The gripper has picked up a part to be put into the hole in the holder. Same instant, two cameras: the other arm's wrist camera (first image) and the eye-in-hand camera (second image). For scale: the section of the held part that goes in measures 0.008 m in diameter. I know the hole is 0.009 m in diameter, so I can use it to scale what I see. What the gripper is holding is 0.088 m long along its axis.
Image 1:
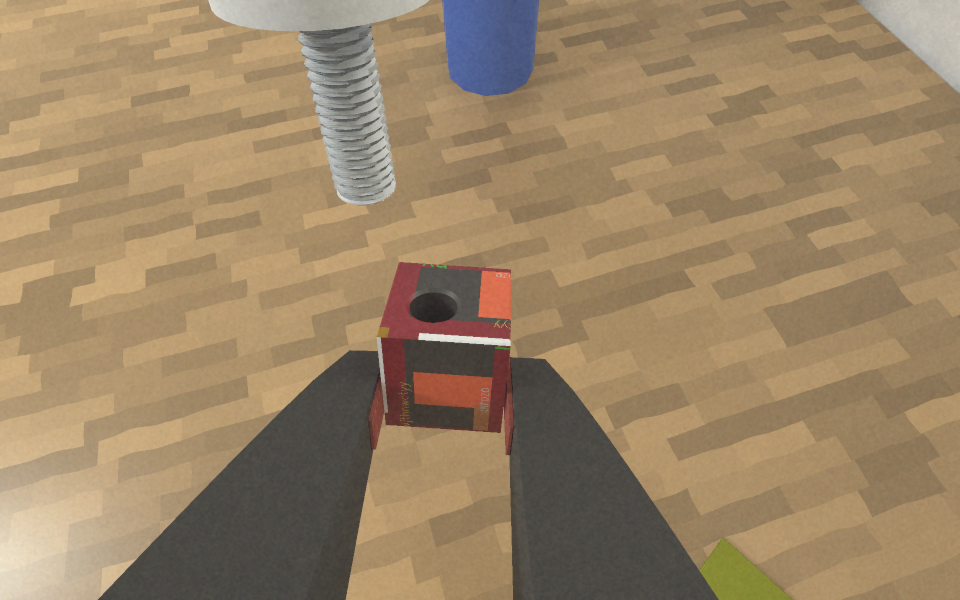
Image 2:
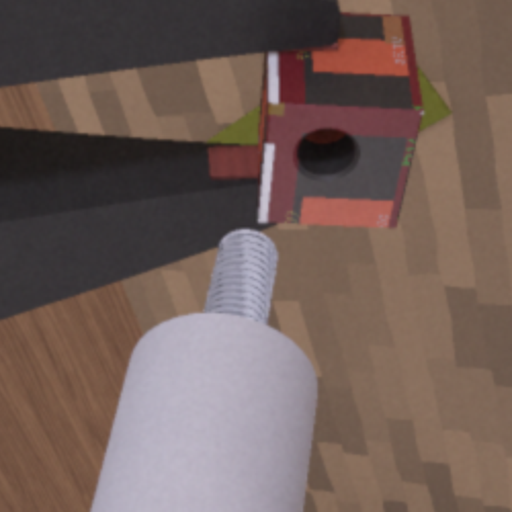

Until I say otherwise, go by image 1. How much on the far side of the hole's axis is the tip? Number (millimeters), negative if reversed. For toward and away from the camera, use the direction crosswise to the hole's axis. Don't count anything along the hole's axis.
-11
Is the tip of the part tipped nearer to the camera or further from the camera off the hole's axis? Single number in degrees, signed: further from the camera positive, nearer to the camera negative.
6
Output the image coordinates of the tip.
[366, 189]
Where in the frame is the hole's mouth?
[433, 304]
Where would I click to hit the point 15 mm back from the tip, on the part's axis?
[343, 75]
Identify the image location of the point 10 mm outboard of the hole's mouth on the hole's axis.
[433, 259]
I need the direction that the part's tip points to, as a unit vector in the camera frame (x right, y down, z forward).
[0.02, 0.70, 0.72]
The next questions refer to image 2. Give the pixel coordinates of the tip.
[248, 251]
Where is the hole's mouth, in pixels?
[326, 155]
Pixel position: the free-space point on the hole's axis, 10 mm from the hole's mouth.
[328, 199]
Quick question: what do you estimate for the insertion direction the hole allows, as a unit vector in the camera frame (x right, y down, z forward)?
[0.02, -0.80, 0.60]
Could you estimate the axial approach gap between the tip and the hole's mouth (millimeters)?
29
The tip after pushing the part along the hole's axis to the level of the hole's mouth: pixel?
[249, 112]
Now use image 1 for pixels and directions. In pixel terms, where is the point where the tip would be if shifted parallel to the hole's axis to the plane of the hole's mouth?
[382, 347]
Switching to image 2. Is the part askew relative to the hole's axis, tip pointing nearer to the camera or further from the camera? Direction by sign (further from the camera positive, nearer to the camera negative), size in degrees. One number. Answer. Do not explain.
4
